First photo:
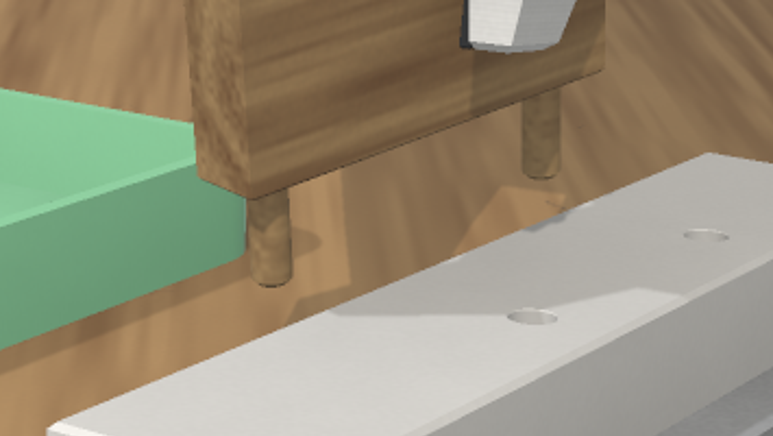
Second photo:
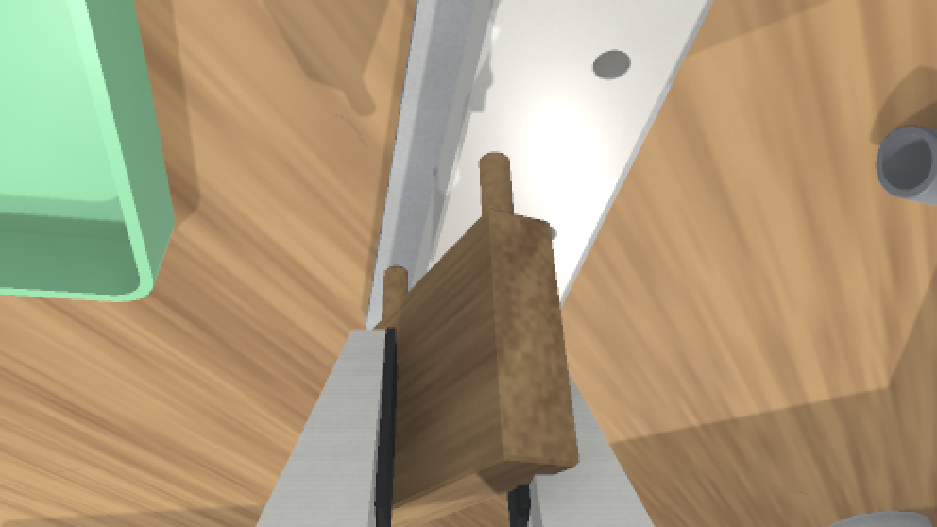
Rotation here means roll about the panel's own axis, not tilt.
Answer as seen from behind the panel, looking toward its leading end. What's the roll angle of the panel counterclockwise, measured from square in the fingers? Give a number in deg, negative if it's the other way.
-23
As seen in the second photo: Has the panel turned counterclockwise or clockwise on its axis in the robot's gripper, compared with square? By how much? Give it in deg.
Clockwise, 23°
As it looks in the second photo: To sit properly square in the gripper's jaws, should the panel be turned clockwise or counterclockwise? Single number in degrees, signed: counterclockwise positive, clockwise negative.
+23
